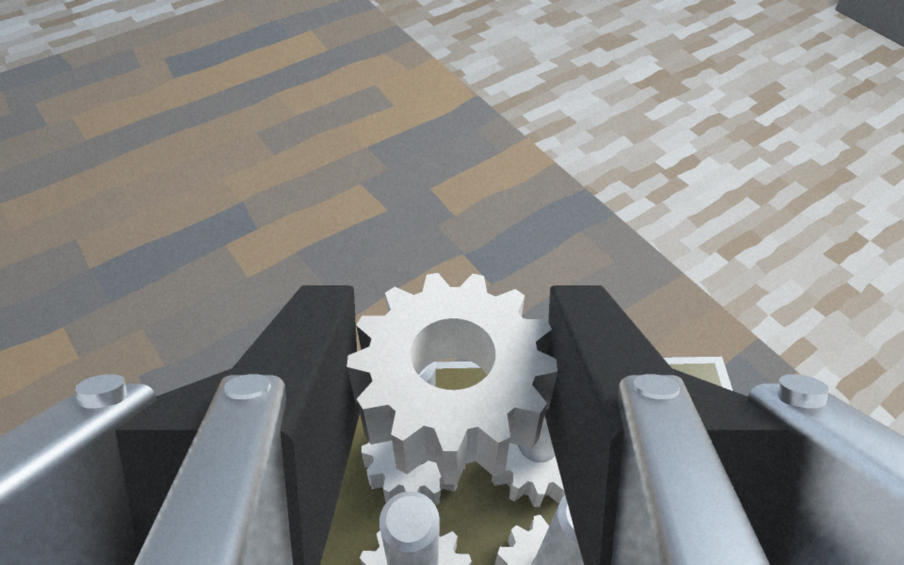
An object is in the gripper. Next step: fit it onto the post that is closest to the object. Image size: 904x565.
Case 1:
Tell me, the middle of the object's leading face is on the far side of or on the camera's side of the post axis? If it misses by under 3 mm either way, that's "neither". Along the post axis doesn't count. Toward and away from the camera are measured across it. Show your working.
Lower end at (452, 390), post at (409, 518)
Gap along the axis ≈ 42.8 mm
Pushed straight on, it lands at (448, 483)
Its miss has a component of 34.5 px away from the camera
Scale that way ≈ 4.65 px/mm
Offset = 34.5 / 4.65 = 7.4 mm
Answer: Far side

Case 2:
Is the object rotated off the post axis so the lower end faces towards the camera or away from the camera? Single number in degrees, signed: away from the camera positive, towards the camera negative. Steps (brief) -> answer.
Lower end at (452, 390)
10 mm back along its center line: (453, 358)
If it were straight, that would be at (454, 360)
The difference has a component of 2.4 px away from the camera
At about 5.63 px/mm, that's 2.4 / 5.63 = 0.4 mm
Its top leans asin(0.4 / 10) = 2° that way, so its lower end points towards the camera
Answer: -2
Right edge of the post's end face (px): (432, 518)
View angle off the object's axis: 30 degrees
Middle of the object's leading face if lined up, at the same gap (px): (401, 433)
